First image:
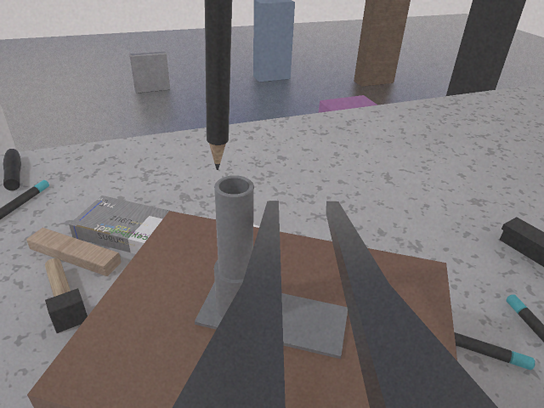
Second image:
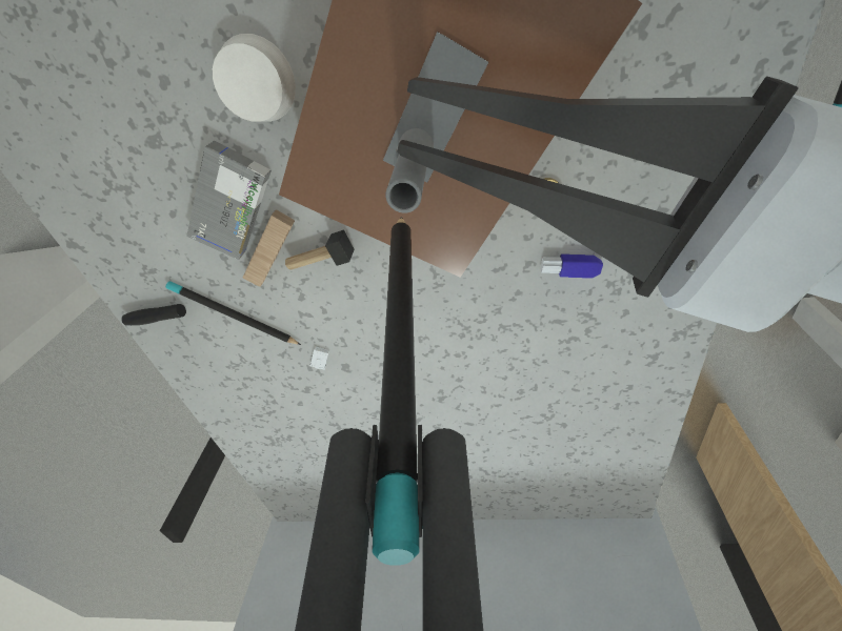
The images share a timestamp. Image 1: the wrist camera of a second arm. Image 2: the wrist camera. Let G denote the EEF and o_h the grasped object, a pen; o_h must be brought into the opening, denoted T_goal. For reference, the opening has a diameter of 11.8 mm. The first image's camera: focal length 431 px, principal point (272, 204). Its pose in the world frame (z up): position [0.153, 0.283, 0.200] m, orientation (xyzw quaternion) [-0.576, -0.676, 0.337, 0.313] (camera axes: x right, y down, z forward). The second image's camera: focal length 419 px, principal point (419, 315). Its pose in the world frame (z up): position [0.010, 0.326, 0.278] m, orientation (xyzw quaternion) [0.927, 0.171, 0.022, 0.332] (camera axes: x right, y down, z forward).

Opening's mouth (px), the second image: (403, 196)
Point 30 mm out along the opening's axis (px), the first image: (232, 112)
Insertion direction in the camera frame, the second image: [0.07, -0.62, 0.78]
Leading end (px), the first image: (217, 169)
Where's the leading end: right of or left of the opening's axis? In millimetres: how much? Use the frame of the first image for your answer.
Left, 6 mm
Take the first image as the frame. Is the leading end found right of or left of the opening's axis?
Left
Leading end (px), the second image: (401, 217)
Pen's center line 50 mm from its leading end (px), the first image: (218, 35)
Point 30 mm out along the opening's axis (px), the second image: (395, 229)
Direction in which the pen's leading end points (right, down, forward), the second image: [-0.03, -0.60, 0.80]
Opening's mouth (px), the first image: (234, 185)
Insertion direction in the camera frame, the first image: [-0.03, 0.82, 0.58]
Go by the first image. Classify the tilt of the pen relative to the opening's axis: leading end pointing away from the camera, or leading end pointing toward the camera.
Away
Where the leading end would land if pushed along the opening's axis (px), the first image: (218, 186)
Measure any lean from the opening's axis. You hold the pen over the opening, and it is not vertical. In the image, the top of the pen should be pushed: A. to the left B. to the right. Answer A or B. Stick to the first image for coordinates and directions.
A
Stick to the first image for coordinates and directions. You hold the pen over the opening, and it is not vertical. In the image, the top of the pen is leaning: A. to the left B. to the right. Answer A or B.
B
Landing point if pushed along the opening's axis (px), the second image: (403, 210)
